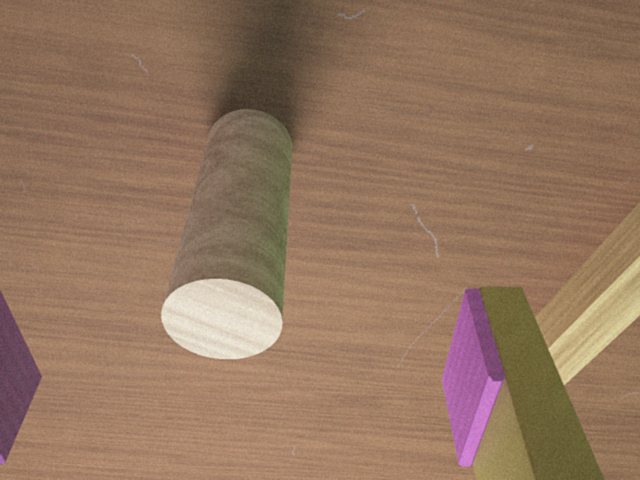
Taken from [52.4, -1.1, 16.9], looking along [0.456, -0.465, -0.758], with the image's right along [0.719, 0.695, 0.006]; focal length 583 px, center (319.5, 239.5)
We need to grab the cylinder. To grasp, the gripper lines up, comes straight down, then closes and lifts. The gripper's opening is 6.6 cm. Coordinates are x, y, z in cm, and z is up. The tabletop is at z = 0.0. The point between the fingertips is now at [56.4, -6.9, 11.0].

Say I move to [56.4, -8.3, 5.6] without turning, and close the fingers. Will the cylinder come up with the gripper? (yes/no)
no
